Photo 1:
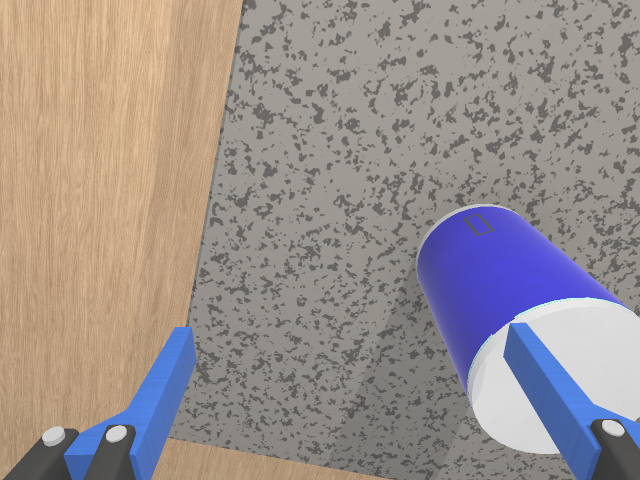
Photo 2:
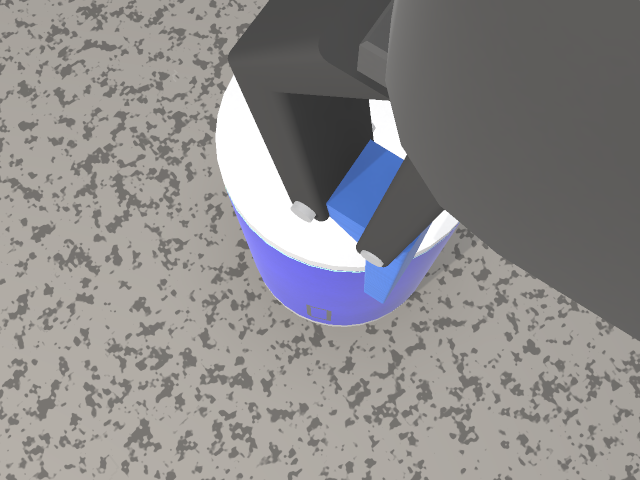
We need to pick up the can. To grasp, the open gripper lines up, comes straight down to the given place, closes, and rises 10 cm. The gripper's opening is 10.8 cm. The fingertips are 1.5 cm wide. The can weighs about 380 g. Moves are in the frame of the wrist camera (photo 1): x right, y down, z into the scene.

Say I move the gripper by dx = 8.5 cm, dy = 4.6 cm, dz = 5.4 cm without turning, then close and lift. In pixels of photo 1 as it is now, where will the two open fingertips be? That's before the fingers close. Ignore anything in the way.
(409, 415) and (639, 412)

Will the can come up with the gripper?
No

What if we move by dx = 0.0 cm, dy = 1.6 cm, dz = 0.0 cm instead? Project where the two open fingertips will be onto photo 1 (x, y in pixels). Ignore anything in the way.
(194, 390) and (506, 386)

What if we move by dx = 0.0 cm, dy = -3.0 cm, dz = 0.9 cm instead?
(201, 257) and (495, 253)

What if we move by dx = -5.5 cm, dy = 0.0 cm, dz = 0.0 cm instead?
(37, 344) and (348, 340)

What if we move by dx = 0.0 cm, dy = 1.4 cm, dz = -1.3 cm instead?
(182, 398) and (524, 394)
